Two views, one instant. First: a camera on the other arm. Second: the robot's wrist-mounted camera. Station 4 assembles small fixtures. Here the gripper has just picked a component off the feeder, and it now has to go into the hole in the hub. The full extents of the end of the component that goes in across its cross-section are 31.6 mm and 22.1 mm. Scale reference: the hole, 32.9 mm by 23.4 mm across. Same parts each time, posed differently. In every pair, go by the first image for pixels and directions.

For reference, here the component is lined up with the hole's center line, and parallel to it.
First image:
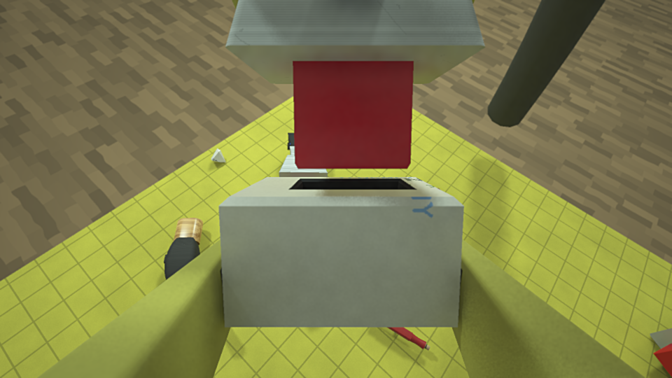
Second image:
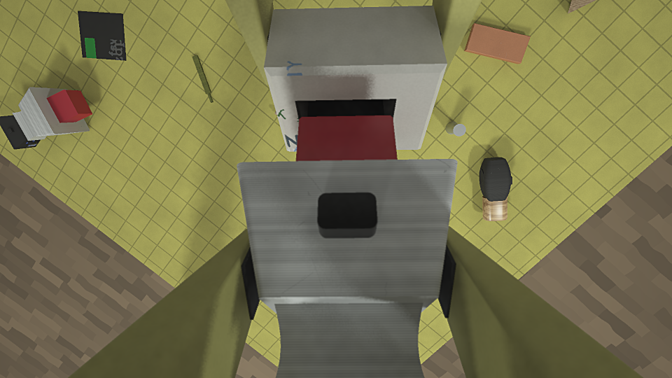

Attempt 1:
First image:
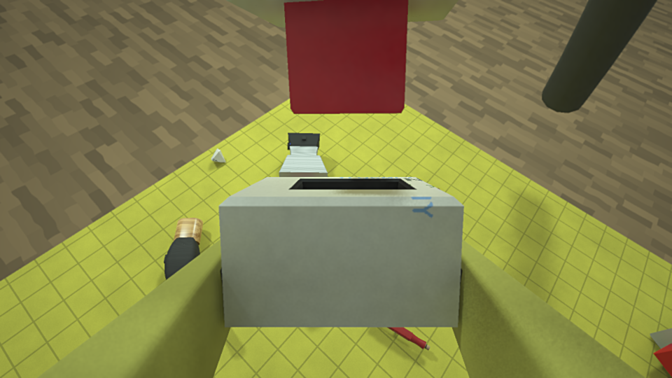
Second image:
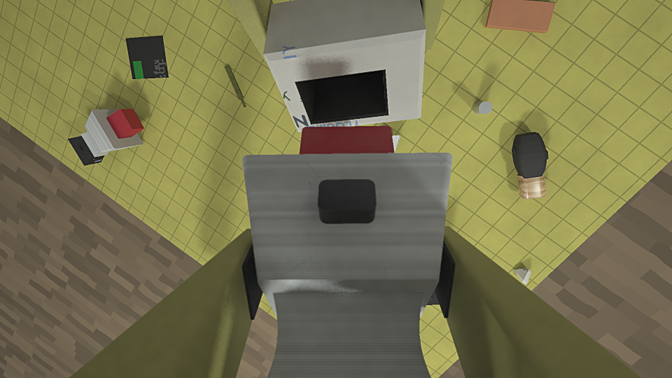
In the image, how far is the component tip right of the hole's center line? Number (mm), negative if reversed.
-0.3
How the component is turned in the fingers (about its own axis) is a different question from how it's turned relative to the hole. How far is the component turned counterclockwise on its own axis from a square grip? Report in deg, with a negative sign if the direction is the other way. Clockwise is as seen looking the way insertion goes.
0
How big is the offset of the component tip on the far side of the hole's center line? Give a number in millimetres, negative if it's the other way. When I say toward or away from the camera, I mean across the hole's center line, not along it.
2.8
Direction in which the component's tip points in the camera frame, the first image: [0.02, 0.96, 0.29]
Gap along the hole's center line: 22.1 mm

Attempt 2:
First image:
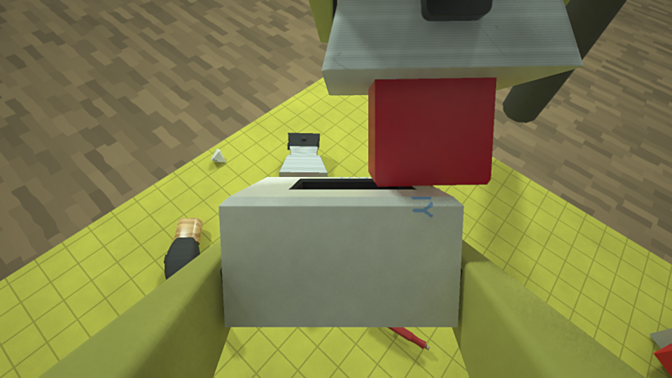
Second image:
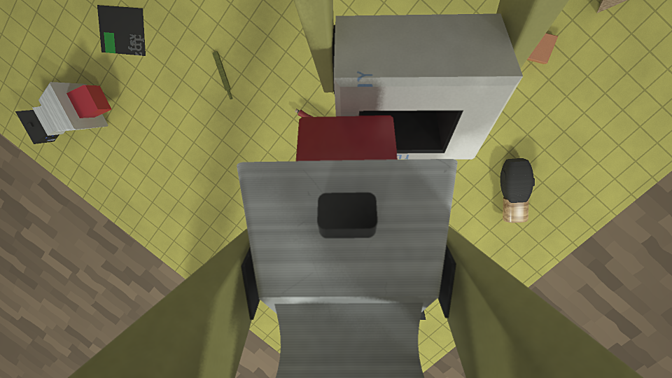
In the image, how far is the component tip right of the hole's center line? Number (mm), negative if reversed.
21.7
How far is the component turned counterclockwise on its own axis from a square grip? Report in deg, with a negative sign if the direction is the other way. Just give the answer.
0
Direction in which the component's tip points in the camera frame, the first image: [0.02, 0.99, 0.16]
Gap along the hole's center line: 1.1 mm
